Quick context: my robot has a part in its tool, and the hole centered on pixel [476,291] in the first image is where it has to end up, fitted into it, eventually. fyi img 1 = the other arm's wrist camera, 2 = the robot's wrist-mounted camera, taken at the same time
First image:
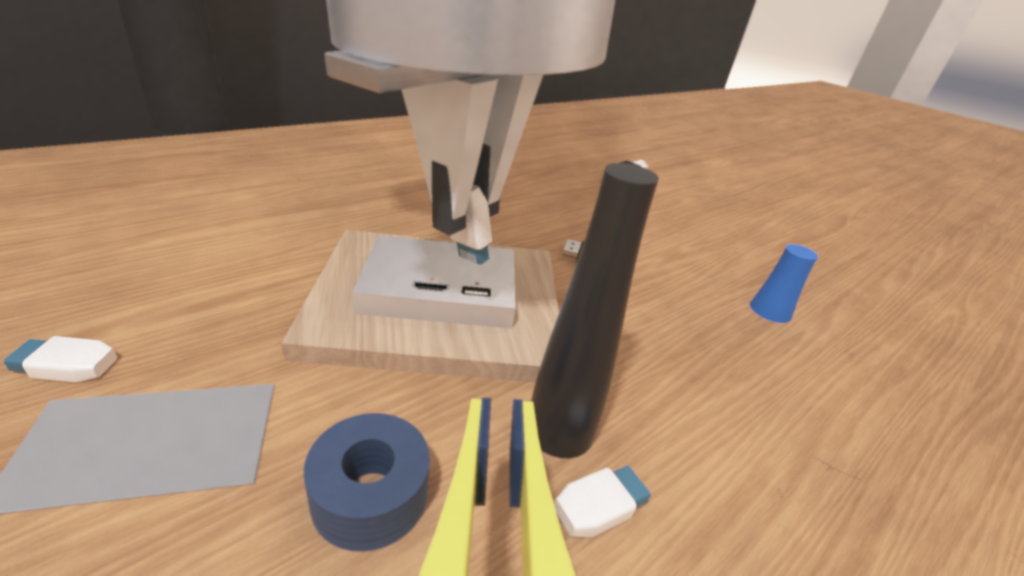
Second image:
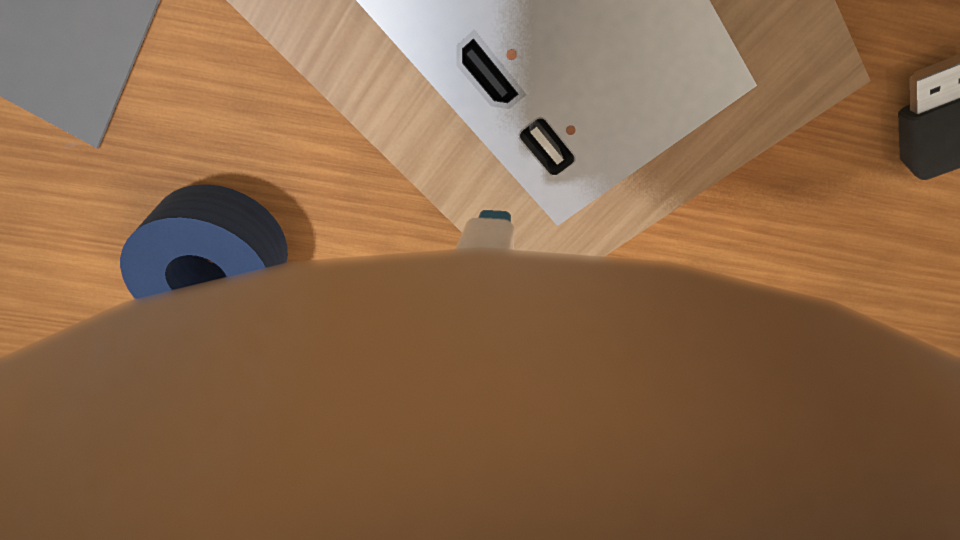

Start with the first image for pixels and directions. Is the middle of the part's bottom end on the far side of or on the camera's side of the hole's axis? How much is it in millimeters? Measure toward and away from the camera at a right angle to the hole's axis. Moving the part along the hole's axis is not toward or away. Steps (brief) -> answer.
The first image: leading end at [473, 257], hole at [476, 291]
The second image: leading end at [494, 241], hole at [547, 147]
Let g be the gap along the axis, d the offset away from the first image's camera, and s the offset to the right in the first image
s ≈ -2.5 mm
In the first image it looks 13.1 mm out along the axis: 0.82 g + 0.57 d = 13.1
In the second image it looks -14.5 mm across the axis (right is positive): 0.95 d + 0.32 s = -14.5
Solving: g = 26.0 mm, d = -14.4 mm
Final answer: camera's side, 14.4 mm
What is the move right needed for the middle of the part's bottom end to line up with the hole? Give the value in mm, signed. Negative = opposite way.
2.5
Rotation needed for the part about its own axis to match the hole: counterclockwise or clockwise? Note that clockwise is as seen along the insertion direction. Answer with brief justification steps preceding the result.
Across its leading end, its midline runs from [468, 260] to [478, 253]
Matched to the hole, that would run from [473, 261] to [474, 253]
So it's rolled about 40° clockwise
Final answer: counterclockwise
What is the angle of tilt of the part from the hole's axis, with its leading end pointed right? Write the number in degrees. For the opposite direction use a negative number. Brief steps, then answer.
Leading end at [473, 257]
20 mm back along its center line: [467, 212]
If it were straight, that would be at [478, 210]
The difference has a component of 11.1 px left
At about 2.74 px/mm, that's 11.1 / 2.74 = 4.1 mm
Its tail end leans asin(4.1 / 20) = 12° that way, so its leading end points right
Final answer: 12
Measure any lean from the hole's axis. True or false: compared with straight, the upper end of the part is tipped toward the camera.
True
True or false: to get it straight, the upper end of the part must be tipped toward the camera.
False
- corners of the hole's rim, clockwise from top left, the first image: [462, 285], [491, 288], [490, 297], [461, 294]
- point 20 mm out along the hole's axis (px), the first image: [480, 252]
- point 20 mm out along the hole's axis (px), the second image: [561, 189]
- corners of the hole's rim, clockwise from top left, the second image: [517, 134], [541, 115], [577, 159], [553, 177]
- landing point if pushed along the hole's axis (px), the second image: [488, 179]
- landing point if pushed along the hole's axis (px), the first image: [468, 310]
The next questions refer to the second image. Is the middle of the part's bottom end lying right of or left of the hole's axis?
left
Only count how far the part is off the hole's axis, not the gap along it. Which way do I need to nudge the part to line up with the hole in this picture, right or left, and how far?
Right, 14.0 mm
